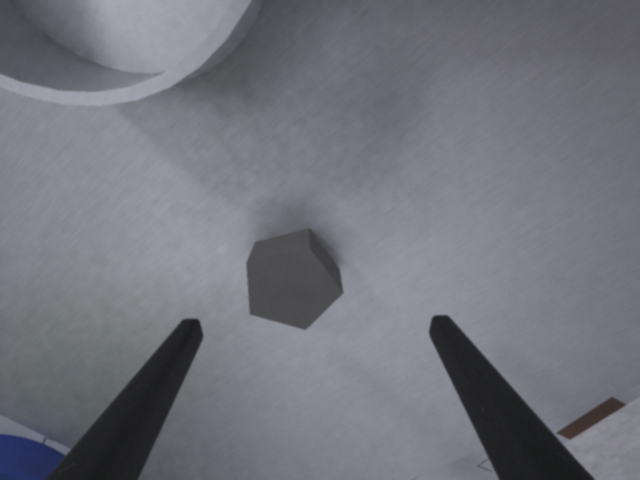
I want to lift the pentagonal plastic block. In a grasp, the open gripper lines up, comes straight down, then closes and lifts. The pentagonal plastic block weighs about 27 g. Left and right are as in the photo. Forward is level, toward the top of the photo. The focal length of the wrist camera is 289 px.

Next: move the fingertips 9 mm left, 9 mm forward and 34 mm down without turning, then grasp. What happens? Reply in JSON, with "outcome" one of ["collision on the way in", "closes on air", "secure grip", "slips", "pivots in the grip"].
{"outcome": "secure grip"}

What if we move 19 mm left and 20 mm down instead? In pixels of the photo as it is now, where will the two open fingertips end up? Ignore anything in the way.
(175, 297) and (373, 294)
